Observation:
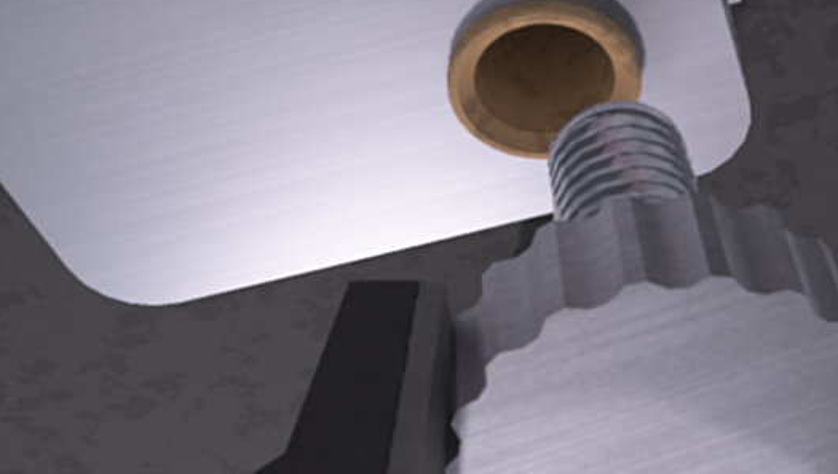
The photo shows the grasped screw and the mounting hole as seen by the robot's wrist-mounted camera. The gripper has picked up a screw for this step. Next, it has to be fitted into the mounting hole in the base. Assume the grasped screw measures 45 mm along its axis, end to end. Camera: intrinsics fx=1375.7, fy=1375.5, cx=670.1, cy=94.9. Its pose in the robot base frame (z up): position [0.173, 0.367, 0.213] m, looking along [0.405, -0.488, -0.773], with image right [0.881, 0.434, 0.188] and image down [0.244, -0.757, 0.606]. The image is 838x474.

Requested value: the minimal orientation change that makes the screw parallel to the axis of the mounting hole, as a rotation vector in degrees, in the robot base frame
[8, 0, 1]
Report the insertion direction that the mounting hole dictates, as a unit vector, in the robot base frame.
[0.08, 0.07, -0.99]
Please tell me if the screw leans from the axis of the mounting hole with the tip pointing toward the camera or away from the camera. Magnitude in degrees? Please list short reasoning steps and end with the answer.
If it were straight, the screw would be seen about 42° from end-on
It's seen about 35° from end-on
Its tail end leans 42 - 35 = 7° toward the camera, so its tip points away from the camera
Answer: 7° away
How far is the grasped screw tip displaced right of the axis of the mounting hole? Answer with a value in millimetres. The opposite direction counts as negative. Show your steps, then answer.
Tip at (617, 156), mounting hole at (545, 89)
Gap along the axis ≈ 9.2 mm
Pushed straight in, it lands at (612, 104)
Its miss has a component of 66.4 px right
Scale that way ≈ 8.63 px/mm
Offset = 66.4 / 8.63 = 7.7 mm
Answer: +7.7
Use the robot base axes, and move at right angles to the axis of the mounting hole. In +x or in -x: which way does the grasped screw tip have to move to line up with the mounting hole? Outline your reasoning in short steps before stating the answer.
Move right ≈ -7.7 mm, along [0.89, 0.44, 0.10]
Move away from the camera ≈ -2.8 mm, along [0.45, -0.89, -0.02]
x: -7.7 × 0.89 + -2.8 × 0.45 = -8.1 mm
Answer: -x
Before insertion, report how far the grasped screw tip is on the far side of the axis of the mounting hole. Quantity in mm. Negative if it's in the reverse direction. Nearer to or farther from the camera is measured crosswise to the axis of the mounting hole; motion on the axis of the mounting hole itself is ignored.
+2.8
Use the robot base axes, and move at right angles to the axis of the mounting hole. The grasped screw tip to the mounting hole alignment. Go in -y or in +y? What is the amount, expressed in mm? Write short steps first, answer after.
Move right ≈ -7.7 mm, along [0.89, 0.44, 0.10]
Move away from the camera ≈ -2.8 mm, along [0.45, -0.89, -0.02]
y: -7.7 × 0.44 + -2.8 × -0.89 = -0.9 mm
Answer: 0.9 mm -y
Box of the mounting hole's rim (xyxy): [473, 32, 615, 142]
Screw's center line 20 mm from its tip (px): (639, 269)
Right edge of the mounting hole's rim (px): (616, 85)
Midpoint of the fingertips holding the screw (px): (665, 357)
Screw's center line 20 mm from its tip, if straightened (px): (628, 289)
